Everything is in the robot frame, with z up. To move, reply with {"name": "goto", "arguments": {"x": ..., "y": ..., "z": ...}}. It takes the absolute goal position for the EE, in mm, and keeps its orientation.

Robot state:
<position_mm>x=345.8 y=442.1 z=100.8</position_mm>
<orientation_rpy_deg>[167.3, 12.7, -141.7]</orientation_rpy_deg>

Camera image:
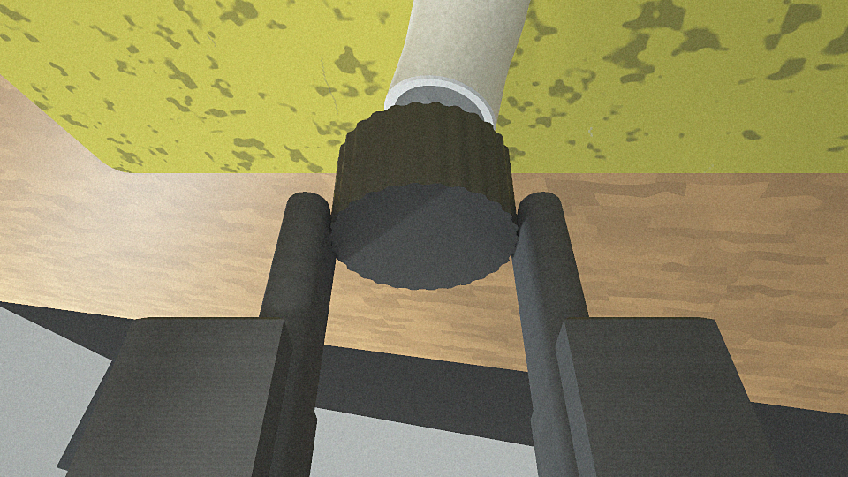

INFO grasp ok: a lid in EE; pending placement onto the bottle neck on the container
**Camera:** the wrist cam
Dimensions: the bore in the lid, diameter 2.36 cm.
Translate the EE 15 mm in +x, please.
{"name": "goto", "arguments": {"x": 360.8, "y": 442.1, "z": 100.8}}
